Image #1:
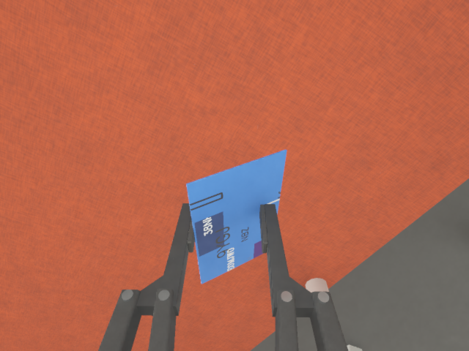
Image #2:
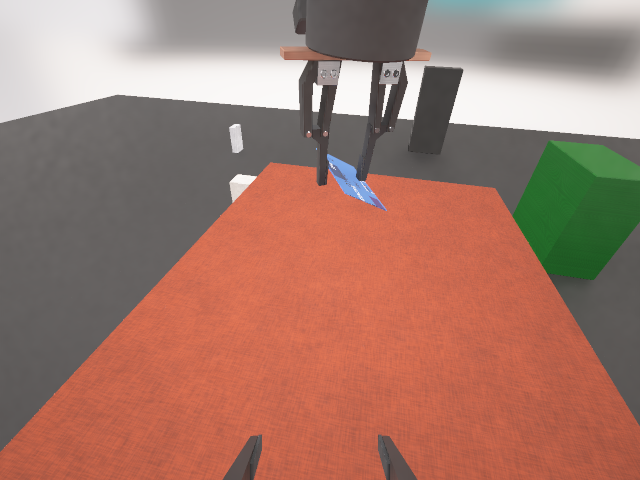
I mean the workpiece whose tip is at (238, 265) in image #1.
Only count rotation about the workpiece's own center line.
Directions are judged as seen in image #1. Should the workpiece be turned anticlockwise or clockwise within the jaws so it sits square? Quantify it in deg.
clockwise, 30 degrees
